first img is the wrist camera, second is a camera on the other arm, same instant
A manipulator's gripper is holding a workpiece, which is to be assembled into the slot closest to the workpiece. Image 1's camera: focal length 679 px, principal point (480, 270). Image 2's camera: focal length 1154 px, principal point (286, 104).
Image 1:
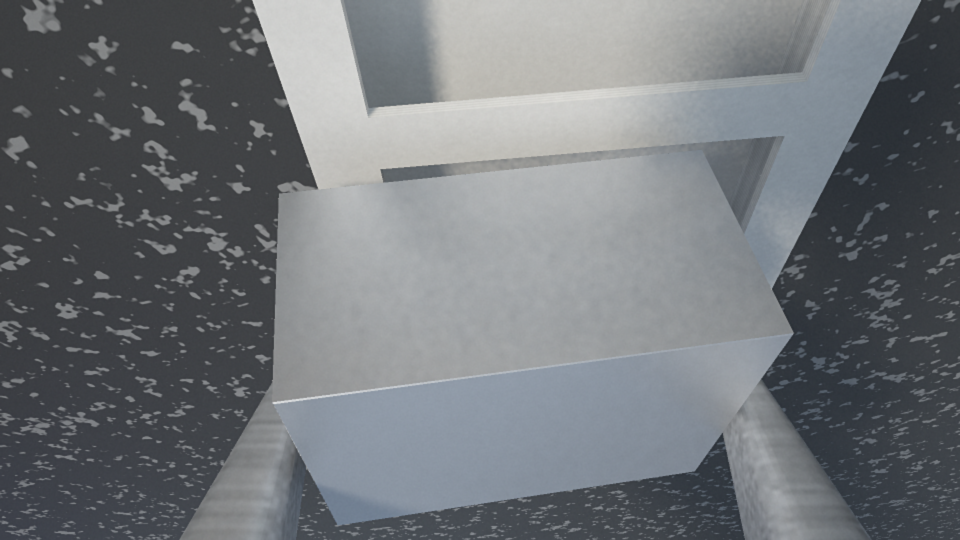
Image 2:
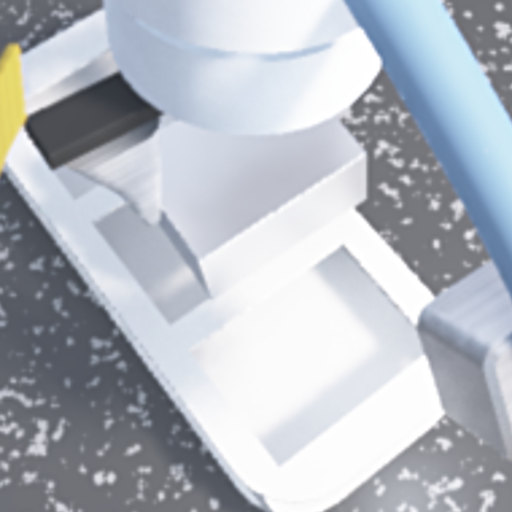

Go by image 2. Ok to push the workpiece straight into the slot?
Not yet. Swing the workpiece's back end 4° right and 3° farther from the camera, pivoting on its leading end. Twist it 3° counterclockwise, as seen from its back end. Shift the workpiece 12.5 mm left and 2.9 mm closer to the camera. Then slide it straight in.

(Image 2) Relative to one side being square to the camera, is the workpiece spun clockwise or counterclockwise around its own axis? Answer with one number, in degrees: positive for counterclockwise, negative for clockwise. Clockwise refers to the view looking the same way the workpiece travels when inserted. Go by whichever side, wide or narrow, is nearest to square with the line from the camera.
24
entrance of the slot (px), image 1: (573, 246)
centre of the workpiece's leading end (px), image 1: (492, 265)
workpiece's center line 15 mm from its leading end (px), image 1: (512, 361)
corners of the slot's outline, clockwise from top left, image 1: (380, 169), (784, 135), (715, 303), (417, 327)
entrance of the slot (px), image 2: (207, 220)
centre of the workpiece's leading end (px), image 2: (252, 197)
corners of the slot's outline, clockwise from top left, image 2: (91, 221), (241, 125), (323, 219), (170, 325)
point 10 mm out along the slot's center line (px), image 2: (205, 202)
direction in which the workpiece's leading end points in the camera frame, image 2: [0.06, 0.50, 0.86]
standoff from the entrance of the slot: 5.6 mm
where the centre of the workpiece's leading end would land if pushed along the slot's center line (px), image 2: (252, 207)
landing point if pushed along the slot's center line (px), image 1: (489, 234)
